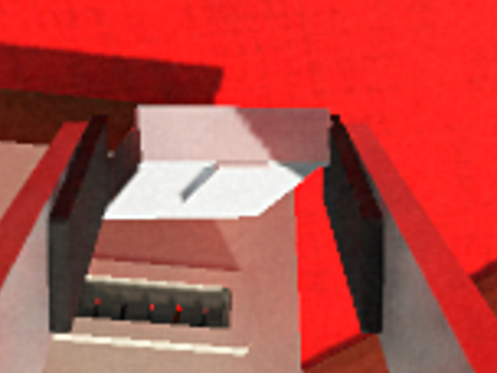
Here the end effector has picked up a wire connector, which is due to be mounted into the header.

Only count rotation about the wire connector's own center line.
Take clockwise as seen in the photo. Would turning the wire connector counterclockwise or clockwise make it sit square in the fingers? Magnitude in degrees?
6° clockwise

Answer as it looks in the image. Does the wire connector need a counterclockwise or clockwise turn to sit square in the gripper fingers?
clockwise

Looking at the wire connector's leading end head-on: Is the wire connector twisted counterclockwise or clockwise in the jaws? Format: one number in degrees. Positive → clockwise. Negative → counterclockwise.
6
